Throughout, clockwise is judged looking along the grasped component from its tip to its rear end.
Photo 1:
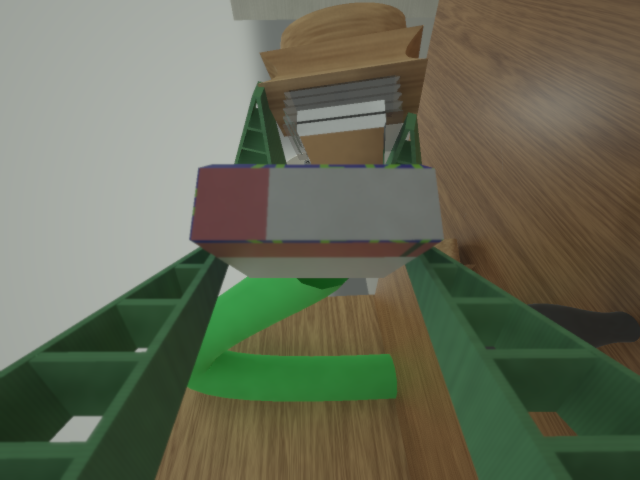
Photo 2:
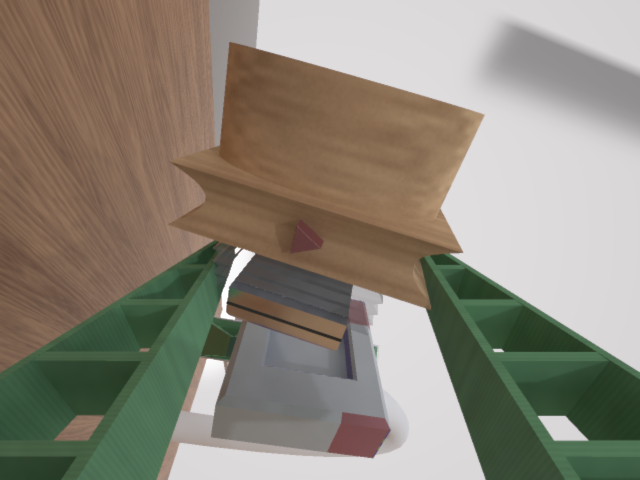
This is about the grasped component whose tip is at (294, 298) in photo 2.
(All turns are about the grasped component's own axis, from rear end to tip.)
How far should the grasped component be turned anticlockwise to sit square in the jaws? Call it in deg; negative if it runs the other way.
-11
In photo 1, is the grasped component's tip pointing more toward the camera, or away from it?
Toward
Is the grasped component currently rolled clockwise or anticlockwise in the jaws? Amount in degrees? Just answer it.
Anticlockwise, 11°
